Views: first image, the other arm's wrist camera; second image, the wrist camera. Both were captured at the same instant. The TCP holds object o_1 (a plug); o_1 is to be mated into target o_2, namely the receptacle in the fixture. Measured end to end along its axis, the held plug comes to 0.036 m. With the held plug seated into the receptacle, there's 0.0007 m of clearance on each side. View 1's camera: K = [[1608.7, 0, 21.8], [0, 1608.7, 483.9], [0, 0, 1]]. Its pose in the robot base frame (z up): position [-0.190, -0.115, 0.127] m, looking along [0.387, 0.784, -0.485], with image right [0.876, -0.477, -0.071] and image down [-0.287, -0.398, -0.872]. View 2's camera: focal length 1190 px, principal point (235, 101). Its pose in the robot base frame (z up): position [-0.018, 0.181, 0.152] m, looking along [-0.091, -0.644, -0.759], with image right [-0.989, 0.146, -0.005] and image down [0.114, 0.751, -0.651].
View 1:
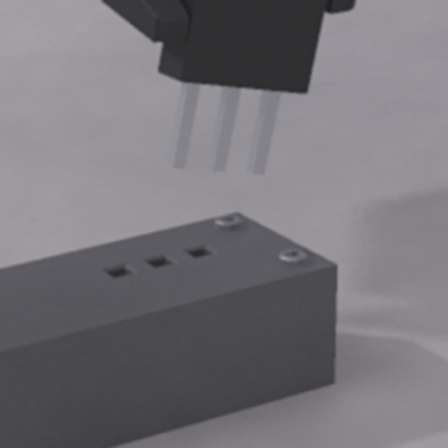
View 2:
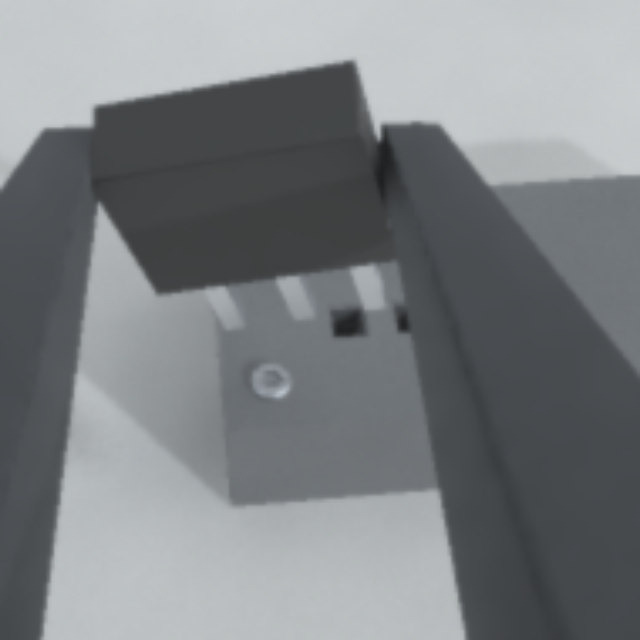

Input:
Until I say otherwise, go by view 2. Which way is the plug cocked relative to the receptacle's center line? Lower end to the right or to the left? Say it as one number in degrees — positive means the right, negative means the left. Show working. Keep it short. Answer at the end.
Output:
Lower end at (304, 309)
30 mm back along its center line: (239, 160)
If it were straight, that would be at (317, 144)
The difference has a component of 73.8 px to the left
At about 10.63 px/mm, that's 73.8 / 10.63 = 6.9 mm
Its back end leans asin(6.9 / 30) = 13° that way, so its lower end points to the right
So: 13
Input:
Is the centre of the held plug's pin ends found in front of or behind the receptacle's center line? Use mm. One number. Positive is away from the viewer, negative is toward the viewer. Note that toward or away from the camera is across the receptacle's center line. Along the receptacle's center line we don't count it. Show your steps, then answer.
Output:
View 2: lower end at (304, 309), receptacle at (411, 315)
View 1: lower end at (216, 169), receptacle at (160, 260)
Let g be the gap along the axis, d the offset away from view 2's camera, and s the offset to the right in view 2
s ≈ -12.5 mm
In view 2 it looks -2.1 mm out along the axis: 0.52 g + 0.85 d + 0.07 s = -2.1
In view 1 it looks 15.5 mm out along the axis: 0.93 g - 0.36 d - 0.08 s = 15.5
Solving: g = 12.2 mm, d = -8.9 mm
So: -8.9
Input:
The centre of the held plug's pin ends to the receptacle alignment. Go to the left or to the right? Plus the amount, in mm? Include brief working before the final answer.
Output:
Lower end at (304, 309), receptacle at (411, 315)
Gap along the axis ≈ 12.2 mm
Pushed straight in, it lands at (300, 361)
Its miss has a component of 103.1 px to the left
Scale that way ≈ 8.24 px/mm
Offset = 103.1 / 8.24 = 12.5 mm
So: 12.5 mm right
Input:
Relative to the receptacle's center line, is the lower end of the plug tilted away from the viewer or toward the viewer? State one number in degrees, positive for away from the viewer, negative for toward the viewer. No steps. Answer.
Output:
5
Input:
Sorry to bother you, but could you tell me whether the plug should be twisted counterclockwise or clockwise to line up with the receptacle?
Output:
Counterclockwise
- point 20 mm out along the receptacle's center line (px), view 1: (157, 149)
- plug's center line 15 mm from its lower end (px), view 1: (232, 84)
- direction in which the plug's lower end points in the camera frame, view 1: [-0.15, 0.92, 0.37]
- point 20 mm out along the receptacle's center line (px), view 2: (430, 223)
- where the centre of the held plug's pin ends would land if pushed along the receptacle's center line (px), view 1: (216, 235)
